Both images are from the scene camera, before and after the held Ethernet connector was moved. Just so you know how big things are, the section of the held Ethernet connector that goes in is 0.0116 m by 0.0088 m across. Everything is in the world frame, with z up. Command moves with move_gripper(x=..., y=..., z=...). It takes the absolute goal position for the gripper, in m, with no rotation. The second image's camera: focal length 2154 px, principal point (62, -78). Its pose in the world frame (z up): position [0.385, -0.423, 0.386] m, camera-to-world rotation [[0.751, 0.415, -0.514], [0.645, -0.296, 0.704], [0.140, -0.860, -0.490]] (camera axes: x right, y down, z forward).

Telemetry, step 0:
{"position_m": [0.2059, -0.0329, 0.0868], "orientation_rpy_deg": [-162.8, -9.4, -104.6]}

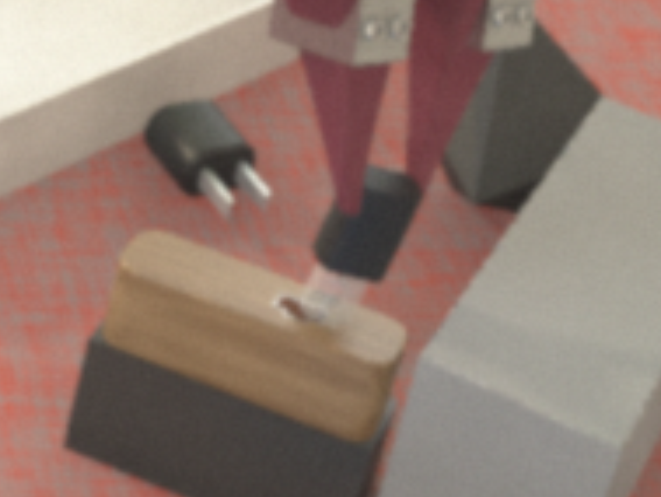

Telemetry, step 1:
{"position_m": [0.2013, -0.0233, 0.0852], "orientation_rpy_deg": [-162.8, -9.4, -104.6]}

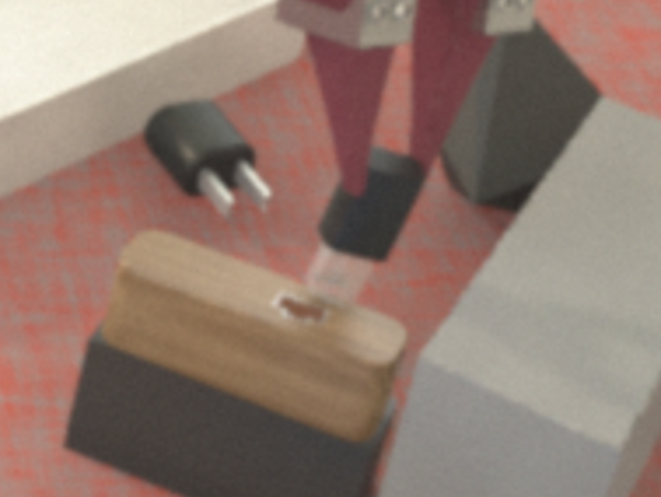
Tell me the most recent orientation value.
[-162.8, -9.4, -104.6]
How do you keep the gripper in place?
move_gripper(x=0.2013, y=-0.0233, z=0.0852)
